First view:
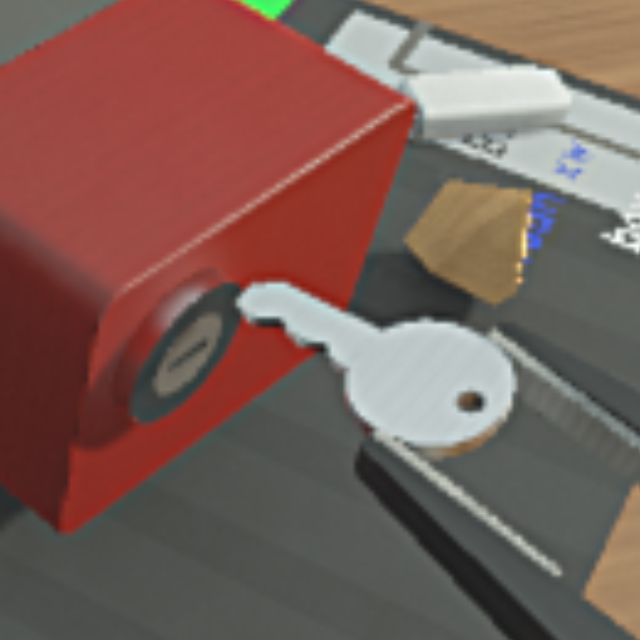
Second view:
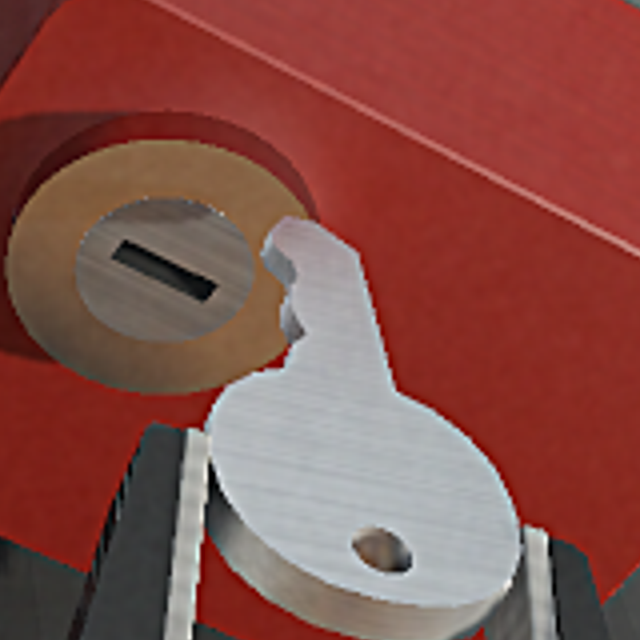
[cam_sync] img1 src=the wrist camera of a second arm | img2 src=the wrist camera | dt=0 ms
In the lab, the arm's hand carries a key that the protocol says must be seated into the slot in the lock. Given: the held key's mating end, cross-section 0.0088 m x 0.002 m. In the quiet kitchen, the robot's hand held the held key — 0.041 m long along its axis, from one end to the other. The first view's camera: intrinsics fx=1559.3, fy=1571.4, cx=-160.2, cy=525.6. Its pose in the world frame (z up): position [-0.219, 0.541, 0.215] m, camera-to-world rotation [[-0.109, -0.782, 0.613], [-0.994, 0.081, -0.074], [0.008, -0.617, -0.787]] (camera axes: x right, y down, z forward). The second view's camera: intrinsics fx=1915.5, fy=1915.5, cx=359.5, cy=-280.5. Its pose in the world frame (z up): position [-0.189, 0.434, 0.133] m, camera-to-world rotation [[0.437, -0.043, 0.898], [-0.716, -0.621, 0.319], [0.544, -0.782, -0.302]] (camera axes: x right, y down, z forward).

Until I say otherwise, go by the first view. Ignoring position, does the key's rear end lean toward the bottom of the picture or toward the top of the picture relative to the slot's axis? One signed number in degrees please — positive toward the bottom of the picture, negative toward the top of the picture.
-7
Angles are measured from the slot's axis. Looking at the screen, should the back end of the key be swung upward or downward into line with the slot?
downward
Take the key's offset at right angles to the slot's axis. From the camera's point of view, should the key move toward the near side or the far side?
Toward the far side.
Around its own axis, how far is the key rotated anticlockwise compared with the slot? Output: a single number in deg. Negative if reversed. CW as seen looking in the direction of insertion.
+12
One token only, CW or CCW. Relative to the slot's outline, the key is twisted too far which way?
CCW
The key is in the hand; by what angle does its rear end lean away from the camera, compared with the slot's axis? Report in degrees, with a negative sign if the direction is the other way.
-3
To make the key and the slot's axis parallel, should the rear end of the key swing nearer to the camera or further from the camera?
Further
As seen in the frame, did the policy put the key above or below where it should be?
Above
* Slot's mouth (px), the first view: [188, 354]
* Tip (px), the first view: [245, 296]
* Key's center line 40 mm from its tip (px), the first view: [488, 418]
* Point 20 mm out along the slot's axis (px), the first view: [289, 428]
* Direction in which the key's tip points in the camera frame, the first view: [-0.69, -0.49, 0.53]
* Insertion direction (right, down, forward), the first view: [-0.65, -0.60, 0.46]
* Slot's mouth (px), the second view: [164, 271]
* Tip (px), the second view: [296, 229]
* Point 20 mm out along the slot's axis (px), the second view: [151, 449]
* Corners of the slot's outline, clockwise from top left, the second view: [124, 238], [218, 284], [204, 303], [110, 257]
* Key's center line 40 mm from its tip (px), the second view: [381, 603]
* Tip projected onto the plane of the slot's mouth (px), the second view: [295, 201]
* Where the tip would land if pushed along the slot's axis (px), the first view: [226, 283]
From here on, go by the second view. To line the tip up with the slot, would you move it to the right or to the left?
Left
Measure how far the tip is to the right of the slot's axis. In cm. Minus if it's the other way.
+1.05
